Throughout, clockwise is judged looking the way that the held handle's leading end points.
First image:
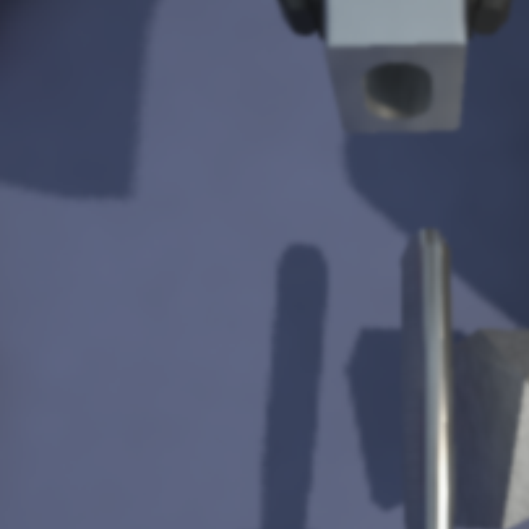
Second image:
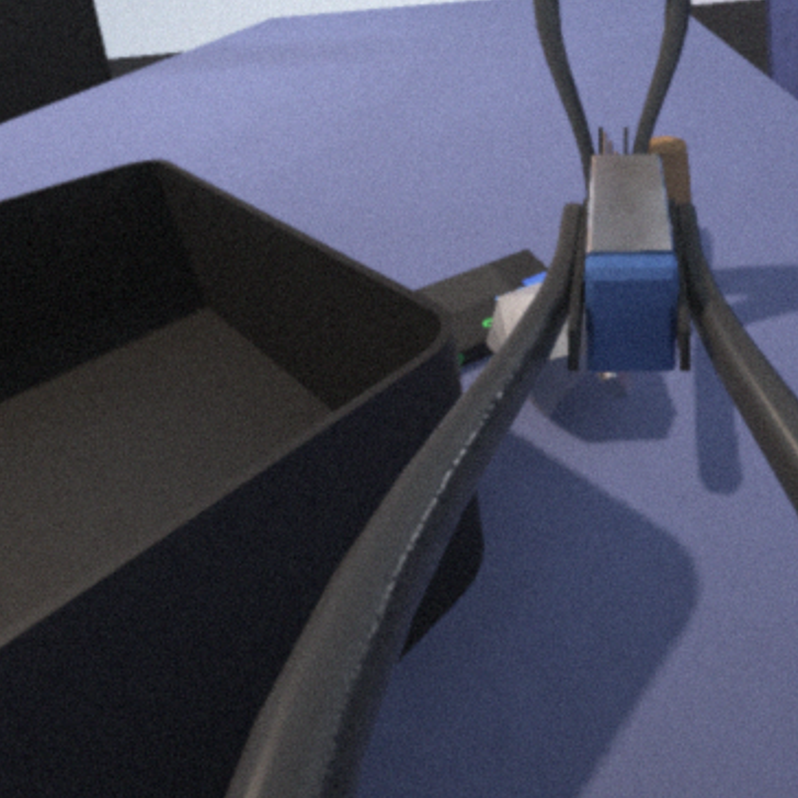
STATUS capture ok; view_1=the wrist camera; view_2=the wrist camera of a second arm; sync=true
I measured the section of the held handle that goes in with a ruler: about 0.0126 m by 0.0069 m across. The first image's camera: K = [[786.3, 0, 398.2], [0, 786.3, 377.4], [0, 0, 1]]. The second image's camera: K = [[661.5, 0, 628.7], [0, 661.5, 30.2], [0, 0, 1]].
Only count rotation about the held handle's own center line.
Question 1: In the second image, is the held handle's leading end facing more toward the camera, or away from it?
Toward
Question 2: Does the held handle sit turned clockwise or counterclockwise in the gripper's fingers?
Clockwise
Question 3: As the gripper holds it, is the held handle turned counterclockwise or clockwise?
Clockwise
